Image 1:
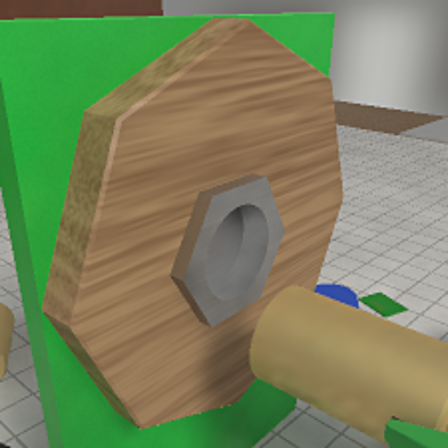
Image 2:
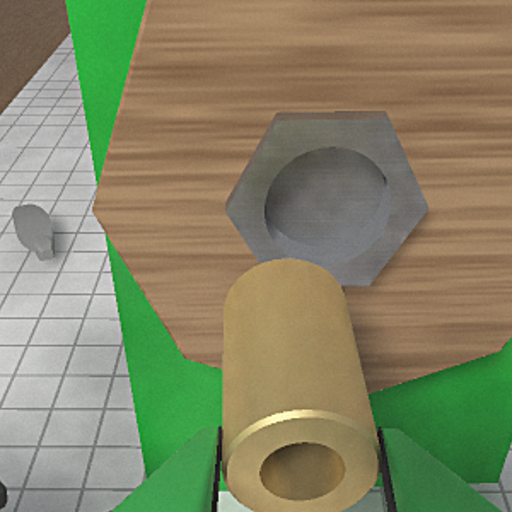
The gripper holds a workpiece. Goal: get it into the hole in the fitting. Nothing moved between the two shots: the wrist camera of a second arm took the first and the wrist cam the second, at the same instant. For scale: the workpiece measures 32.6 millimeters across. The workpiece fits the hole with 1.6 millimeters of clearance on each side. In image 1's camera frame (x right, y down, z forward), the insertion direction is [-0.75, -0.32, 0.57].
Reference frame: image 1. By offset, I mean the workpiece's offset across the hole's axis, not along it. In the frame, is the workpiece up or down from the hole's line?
It's down from the line in the frame.

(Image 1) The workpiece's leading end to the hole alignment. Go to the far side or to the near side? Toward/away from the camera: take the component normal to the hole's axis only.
Far side

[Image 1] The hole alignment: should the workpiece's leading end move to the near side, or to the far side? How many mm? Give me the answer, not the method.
2.8 mm to the far side
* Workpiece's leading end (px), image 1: (280, 332)
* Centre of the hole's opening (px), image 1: (239, 253)
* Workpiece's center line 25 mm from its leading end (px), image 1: (349, 363)
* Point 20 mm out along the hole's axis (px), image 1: (284, 269)
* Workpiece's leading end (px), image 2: (285, 313)
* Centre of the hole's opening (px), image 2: (327, 210)
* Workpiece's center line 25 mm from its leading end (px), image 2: (291, 372)
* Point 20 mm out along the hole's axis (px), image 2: (335, 244)
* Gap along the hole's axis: 29.0 mm
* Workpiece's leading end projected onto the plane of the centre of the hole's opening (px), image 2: (279, 258)
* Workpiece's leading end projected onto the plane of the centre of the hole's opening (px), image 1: (213, 302)
